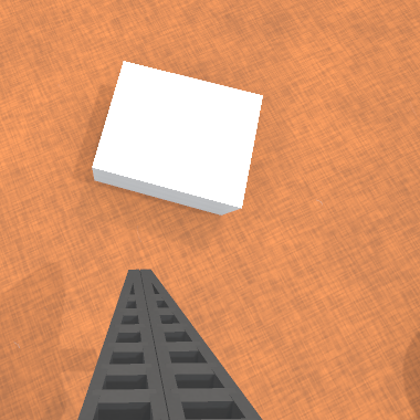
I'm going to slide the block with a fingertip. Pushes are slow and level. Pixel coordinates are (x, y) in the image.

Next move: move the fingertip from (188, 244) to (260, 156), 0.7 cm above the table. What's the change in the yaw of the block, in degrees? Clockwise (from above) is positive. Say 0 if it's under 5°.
-39
